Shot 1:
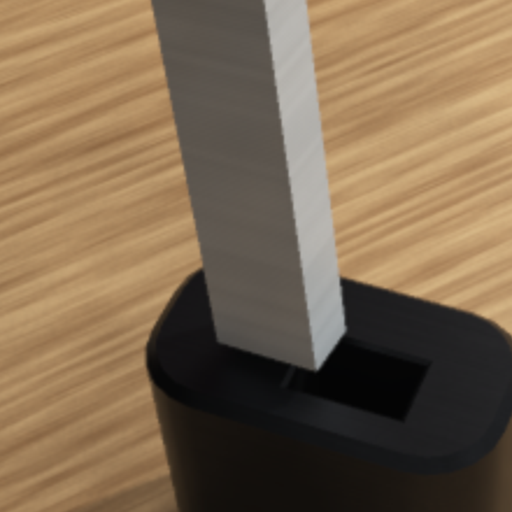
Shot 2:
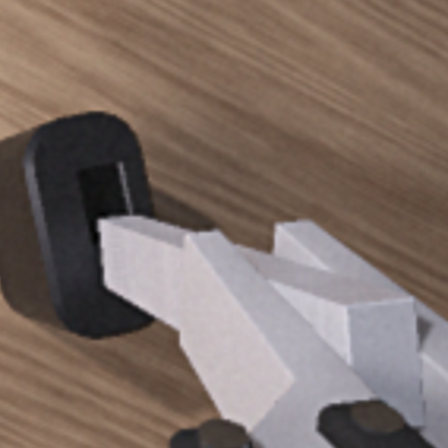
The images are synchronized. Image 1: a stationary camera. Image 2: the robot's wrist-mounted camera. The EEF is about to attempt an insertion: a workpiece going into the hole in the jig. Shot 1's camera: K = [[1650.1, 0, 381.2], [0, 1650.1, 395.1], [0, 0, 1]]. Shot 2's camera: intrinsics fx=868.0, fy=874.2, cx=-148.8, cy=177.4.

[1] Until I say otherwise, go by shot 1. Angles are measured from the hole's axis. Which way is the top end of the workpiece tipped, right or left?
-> It's tipped left.
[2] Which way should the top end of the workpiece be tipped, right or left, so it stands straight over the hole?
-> It should be tipped right.
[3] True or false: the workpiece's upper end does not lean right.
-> true
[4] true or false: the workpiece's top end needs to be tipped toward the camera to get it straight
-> true
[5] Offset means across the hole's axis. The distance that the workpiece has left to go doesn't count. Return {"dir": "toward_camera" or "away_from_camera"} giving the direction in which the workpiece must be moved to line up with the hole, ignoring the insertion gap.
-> {"dir": "toward_camera"}
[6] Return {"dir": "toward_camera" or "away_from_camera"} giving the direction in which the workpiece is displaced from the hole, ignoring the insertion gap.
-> {"dir": "away_from_camera"}
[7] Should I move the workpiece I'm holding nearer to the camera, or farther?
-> I should move it nearer.
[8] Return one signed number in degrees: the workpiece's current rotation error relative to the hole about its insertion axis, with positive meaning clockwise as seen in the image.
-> 5
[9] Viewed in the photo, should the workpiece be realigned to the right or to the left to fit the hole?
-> Right
